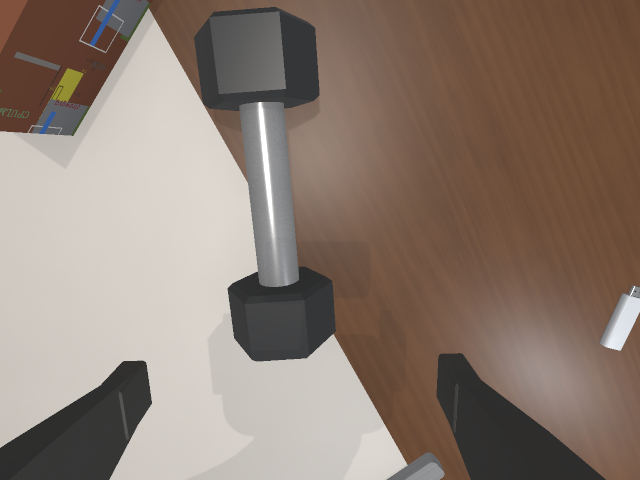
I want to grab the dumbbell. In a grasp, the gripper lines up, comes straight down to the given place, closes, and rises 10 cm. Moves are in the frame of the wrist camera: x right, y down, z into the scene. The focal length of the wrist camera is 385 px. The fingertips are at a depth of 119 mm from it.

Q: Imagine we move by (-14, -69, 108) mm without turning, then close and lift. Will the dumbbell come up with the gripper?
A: Yes.

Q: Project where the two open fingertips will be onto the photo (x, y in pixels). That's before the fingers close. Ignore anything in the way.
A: (207, 198) and (357, 194)

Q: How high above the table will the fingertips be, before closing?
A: 20 mm
